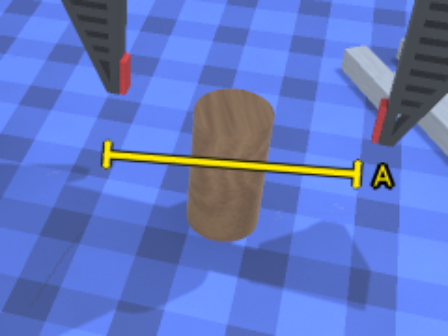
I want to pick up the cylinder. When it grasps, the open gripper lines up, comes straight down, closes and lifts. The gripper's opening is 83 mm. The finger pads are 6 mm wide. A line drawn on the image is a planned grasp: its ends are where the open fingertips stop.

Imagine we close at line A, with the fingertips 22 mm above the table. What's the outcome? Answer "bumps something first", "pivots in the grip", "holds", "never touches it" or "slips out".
holds
